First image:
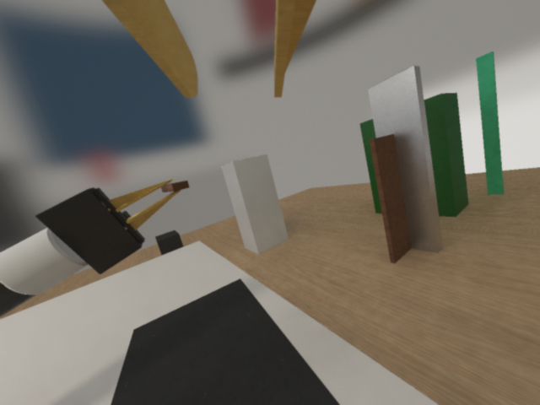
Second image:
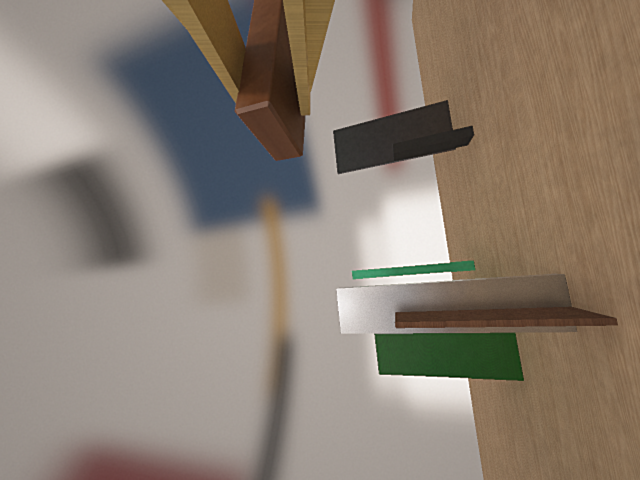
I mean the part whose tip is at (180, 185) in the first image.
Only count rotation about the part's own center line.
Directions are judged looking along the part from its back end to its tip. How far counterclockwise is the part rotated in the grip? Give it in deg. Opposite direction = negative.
19
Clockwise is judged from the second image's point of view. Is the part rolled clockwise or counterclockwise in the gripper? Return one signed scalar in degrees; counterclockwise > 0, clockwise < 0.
19
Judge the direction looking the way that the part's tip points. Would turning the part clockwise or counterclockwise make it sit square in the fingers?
Clockwise
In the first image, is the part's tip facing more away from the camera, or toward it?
Toward
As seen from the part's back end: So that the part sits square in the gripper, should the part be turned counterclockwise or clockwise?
Clockwise
